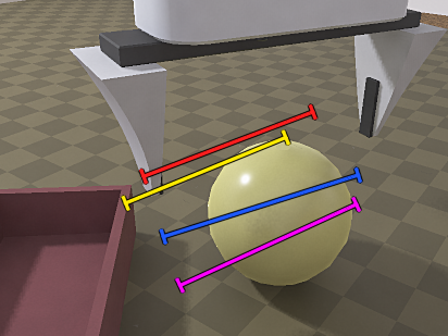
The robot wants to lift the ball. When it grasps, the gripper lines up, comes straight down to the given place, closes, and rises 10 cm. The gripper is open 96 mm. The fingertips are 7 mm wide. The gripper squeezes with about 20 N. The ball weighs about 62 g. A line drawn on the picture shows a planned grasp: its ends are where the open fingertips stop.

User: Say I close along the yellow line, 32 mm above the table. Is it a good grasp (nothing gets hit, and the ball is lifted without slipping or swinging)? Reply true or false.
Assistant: false
